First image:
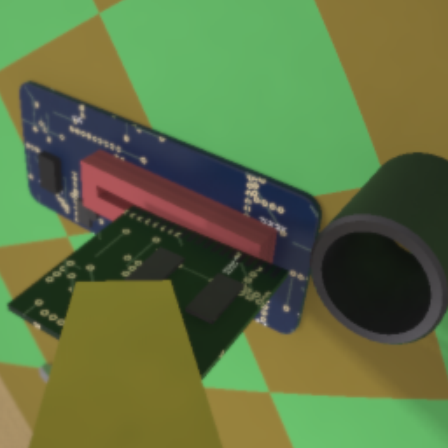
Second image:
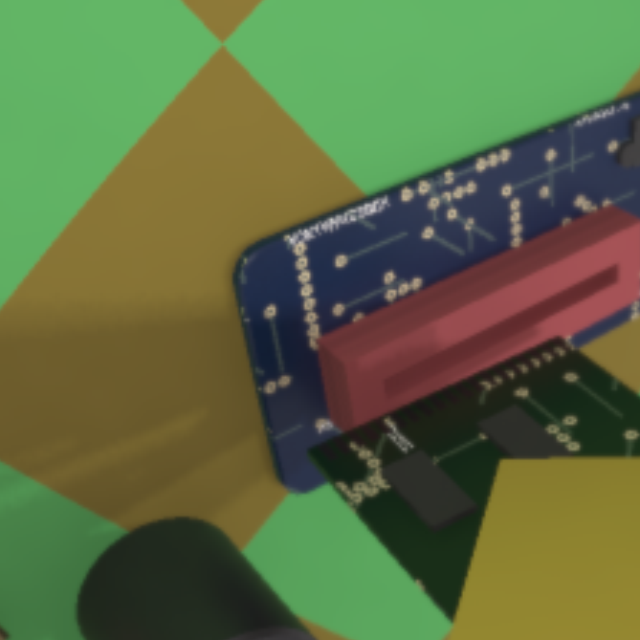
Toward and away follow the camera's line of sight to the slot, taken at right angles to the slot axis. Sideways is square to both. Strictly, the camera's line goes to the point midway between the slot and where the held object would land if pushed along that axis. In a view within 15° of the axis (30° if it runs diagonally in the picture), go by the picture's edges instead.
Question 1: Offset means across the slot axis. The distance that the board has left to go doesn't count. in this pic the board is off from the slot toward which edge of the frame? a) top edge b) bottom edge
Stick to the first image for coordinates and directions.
b
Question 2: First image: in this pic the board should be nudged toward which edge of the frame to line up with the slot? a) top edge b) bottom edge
a
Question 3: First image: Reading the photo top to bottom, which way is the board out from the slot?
Toward the bottom
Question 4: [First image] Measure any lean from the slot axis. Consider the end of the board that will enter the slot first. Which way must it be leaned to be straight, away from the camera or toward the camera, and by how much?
Toward the camera, 2°
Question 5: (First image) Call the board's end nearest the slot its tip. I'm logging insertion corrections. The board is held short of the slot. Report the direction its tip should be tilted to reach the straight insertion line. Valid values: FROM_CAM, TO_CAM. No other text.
TO_CAM
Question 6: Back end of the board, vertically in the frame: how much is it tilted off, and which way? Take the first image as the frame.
3°, down
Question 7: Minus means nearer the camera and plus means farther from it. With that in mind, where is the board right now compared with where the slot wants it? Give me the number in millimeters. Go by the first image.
-10.7 mm
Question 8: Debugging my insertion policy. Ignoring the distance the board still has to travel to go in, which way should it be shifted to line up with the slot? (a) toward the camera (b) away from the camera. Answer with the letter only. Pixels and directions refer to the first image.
b
